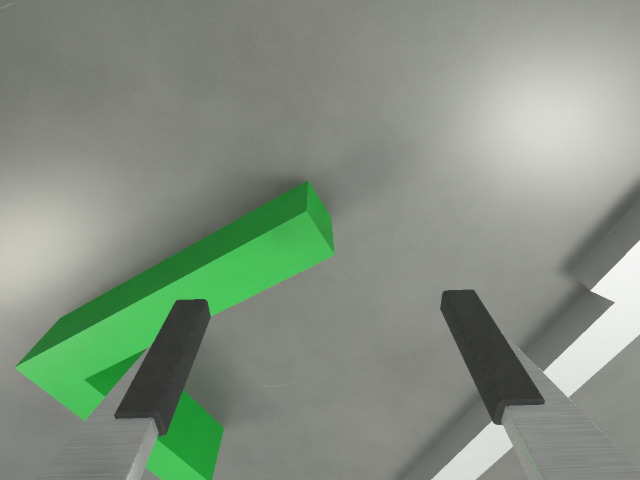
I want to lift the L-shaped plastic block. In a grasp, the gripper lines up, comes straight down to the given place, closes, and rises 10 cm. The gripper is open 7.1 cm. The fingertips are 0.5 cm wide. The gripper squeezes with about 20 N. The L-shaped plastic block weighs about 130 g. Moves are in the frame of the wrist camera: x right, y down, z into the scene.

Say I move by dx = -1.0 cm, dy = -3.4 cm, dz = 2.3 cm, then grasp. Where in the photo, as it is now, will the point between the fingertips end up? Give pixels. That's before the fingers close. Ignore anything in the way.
(296, 202)

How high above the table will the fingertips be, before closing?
1.9 cm

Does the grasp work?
No.
